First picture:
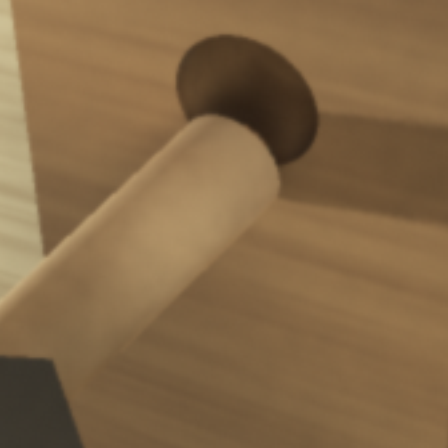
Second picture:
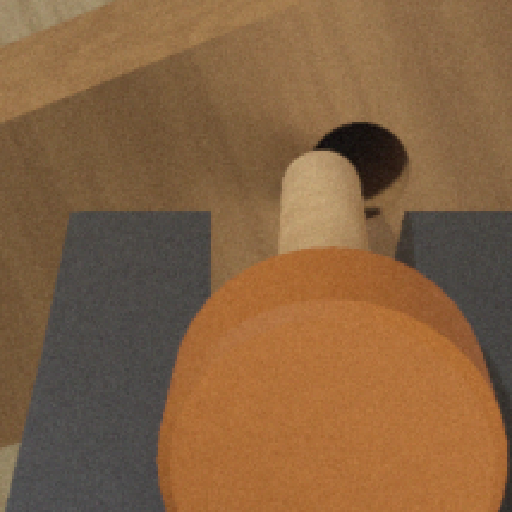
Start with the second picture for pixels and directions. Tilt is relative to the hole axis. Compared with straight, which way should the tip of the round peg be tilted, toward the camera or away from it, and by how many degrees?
Toward the camera, 6°

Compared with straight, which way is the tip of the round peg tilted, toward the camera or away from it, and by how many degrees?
Away from the camera, 6°

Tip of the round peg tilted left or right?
Right

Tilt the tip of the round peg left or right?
Left

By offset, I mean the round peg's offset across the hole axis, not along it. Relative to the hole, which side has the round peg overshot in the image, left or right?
Left

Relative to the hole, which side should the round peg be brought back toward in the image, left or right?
Right

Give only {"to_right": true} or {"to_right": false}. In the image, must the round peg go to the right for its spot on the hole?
{"to_right": true}
